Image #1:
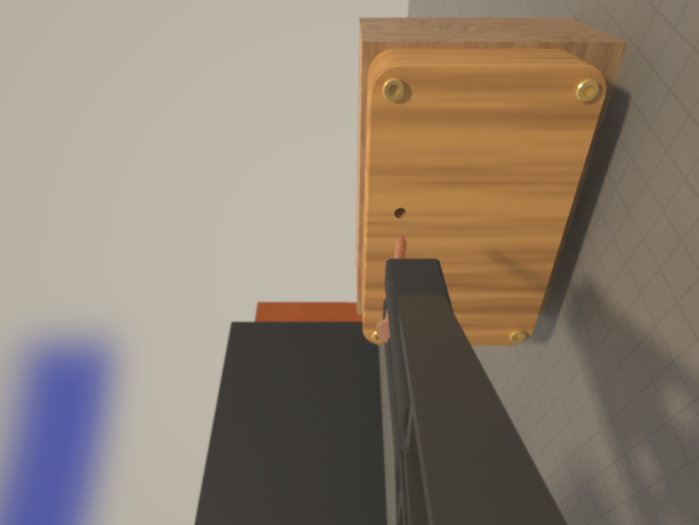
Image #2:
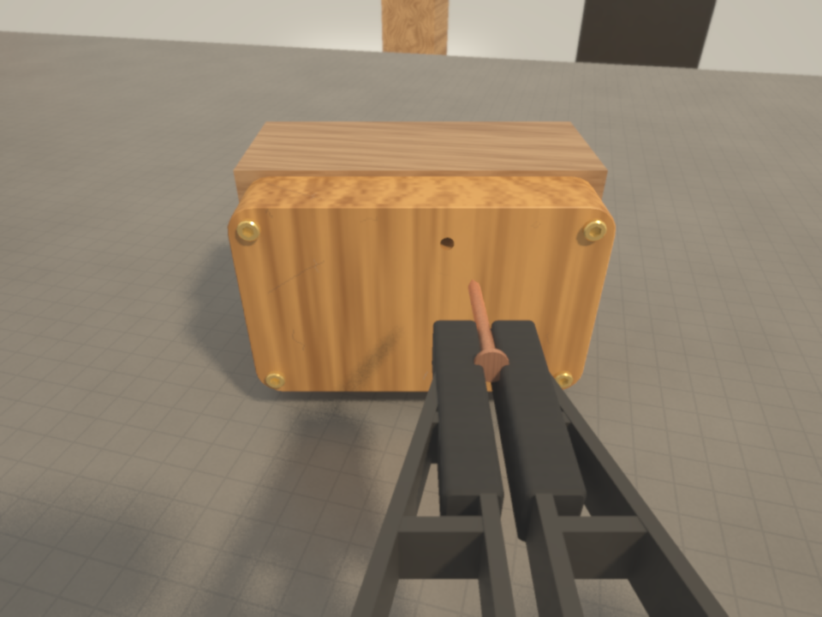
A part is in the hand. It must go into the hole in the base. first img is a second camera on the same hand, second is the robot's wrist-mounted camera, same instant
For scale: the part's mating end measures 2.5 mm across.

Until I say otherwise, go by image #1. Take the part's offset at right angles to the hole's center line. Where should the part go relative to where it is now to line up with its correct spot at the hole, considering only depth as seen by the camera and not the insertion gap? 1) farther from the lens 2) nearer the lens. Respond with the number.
1
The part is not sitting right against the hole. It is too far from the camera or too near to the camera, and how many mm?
Too near to the camera, by 4.4 mm.
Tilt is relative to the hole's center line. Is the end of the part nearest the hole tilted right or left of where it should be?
right
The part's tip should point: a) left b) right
a
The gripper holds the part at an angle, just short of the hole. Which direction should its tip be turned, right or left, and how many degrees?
Left, 9.1 degrees
